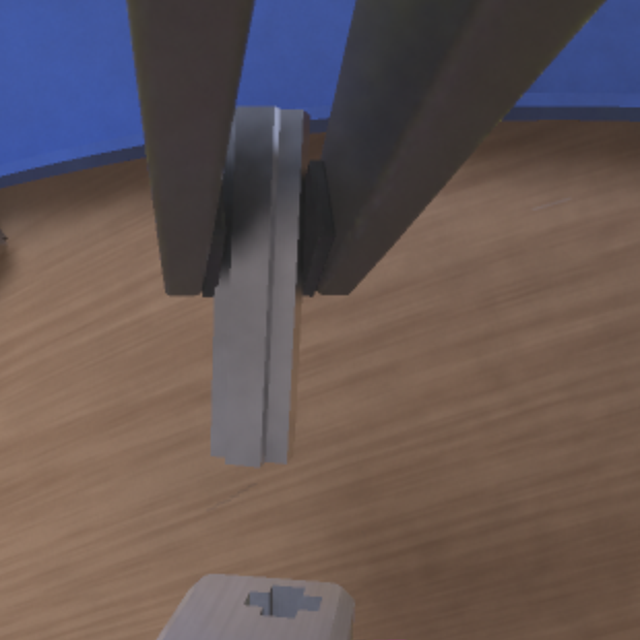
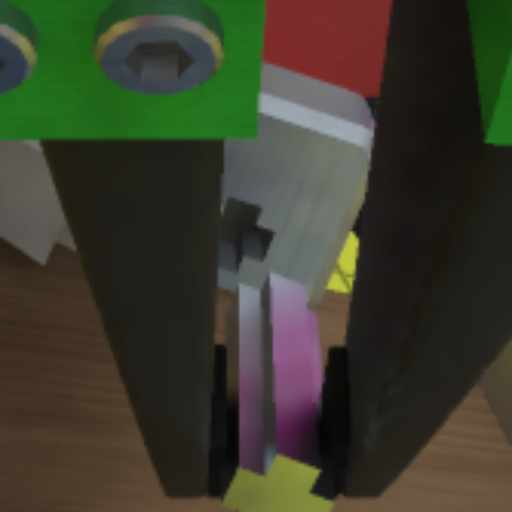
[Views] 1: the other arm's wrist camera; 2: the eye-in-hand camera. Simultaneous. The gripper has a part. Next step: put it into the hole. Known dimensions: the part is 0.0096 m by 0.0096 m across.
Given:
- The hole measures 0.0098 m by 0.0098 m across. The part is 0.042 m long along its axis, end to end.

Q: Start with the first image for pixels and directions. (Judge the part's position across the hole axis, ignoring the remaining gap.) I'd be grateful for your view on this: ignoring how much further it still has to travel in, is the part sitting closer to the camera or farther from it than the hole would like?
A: farther
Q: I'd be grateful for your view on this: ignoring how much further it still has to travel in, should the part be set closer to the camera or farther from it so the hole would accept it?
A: closer
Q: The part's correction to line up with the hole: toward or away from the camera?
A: Toward
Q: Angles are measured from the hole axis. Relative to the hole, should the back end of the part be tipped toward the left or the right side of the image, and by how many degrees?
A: Toward the left side, 2 degrees
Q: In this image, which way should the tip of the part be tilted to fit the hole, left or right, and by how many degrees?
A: Right, 2 degrees
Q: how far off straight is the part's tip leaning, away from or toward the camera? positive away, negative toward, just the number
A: +2°
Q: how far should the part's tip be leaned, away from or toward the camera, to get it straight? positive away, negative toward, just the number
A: -2°
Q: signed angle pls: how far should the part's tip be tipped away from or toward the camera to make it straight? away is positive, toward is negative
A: -2°
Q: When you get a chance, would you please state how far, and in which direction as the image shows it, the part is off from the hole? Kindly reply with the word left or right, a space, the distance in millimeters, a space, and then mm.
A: left 4 mm
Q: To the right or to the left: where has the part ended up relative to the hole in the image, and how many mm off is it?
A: To the left, 4 mm
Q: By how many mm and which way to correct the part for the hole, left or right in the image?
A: 4 mm right
